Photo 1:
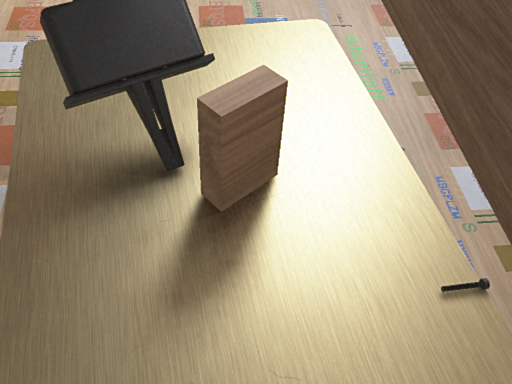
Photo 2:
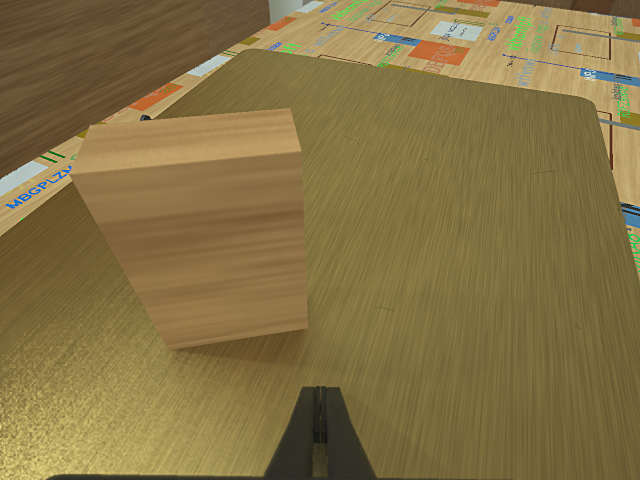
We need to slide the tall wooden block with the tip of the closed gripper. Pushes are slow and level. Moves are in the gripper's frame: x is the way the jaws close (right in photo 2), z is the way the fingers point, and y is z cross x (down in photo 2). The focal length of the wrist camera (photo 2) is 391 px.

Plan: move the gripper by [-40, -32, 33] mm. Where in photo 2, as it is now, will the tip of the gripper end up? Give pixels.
[236, 293]

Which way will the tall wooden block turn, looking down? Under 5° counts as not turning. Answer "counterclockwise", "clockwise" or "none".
counterclockwise

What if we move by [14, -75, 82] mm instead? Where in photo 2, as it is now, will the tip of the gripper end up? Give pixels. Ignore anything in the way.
[346, 209]

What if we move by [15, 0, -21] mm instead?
[364, 417]
